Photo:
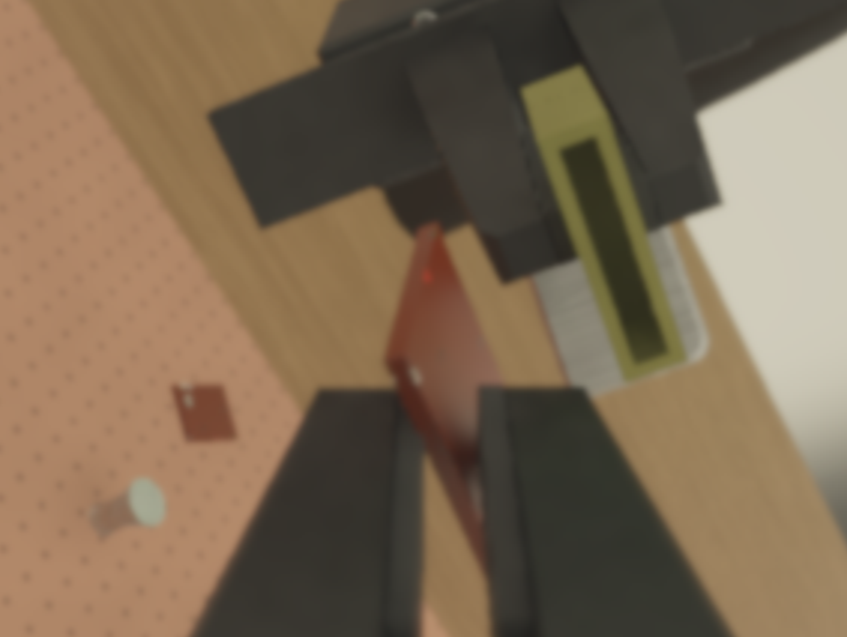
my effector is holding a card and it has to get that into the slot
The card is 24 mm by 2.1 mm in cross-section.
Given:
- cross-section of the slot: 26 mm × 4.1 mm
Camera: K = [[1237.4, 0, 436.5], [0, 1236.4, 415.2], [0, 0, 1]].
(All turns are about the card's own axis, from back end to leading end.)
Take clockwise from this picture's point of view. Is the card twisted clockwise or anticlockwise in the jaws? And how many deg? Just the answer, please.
22° anticlockwise
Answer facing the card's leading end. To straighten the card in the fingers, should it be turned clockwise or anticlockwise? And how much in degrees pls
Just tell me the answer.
22° anticlockwise
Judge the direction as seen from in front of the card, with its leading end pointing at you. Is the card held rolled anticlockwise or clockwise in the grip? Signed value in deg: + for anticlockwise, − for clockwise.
-22
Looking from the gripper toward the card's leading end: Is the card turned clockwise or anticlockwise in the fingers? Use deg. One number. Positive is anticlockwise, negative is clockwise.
22
